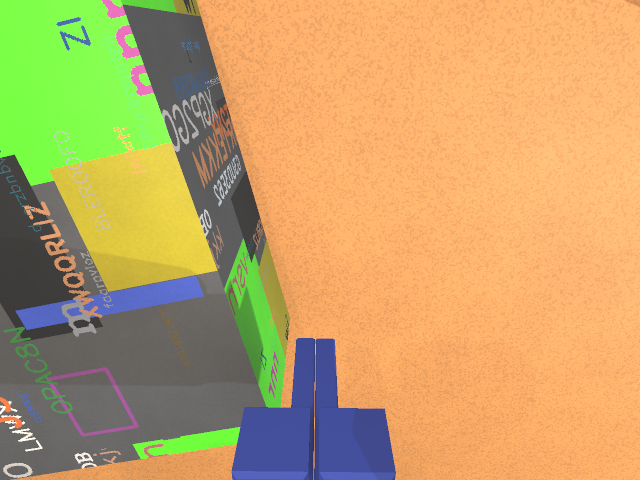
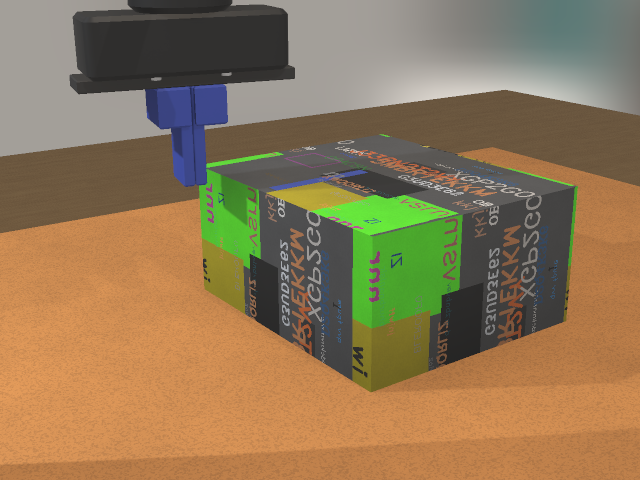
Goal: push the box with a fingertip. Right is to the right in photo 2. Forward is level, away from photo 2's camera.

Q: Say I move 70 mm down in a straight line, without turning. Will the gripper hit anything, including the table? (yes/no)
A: yes
